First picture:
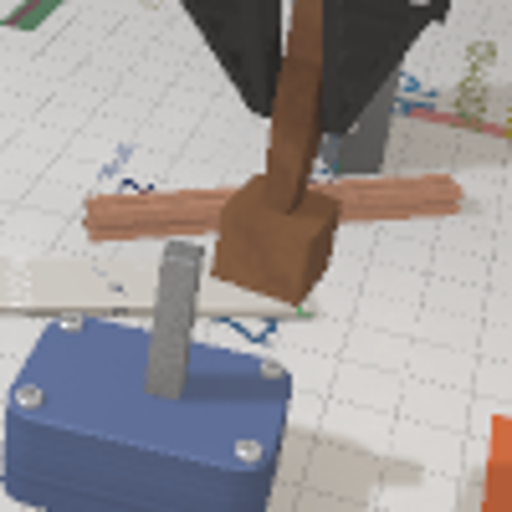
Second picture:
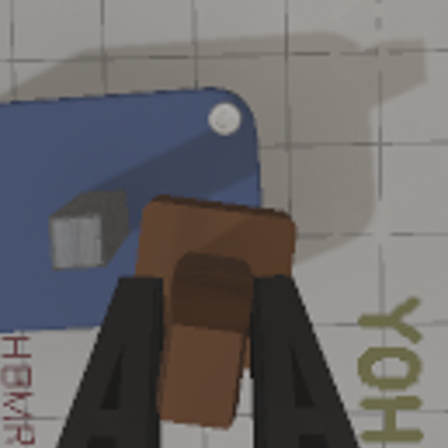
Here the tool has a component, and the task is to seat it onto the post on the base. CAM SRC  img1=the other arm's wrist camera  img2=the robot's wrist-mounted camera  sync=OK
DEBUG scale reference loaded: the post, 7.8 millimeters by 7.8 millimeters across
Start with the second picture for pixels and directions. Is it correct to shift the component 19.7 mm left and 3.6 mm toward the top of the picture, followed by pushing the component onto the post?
Not yet. Tilt the component's tail end 3° toward the bottom of the picture, pivoting on its leading end. Twist it 12° counterclockwise, as seen from its tail end. Then make that move, and guide it straight on.

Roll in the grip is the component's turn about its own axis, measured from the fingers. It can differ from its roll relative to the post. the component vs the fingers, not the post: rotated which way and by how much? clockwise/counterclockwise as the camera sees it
clockwise, 8°
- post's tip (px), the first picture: x=183, y=250
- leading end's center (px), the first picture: x=270, y=272
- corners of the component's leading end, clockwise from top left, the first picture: x=244, y=238, x=330, y=267, x=298, y=309, x=208, y=276
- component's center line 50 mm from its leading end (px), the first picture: x=312, y=47
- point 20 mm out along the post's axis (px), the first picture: x=194, y=168
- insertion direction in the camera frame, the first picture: [-0.12, 0.89, 0.43]
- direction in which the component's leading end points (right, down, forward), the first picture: [-0.14, 0.91, 0.39]
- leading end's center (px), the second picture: x=213, y=271
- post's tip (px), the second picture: x=76, y=242
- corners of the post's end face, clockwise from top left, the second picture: x=51, y=220, x=98, y=217, x=101, y=264, x=54, y=267
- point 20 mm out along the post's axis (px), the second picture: x=53, y=265
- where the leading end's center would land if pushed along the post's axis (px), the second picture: x=213, y=268
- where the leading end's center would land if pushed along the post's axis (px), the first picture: x=268, y=282

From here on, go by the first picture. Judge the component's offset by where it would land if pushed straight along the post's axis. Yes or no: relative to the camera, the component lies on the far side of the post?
No
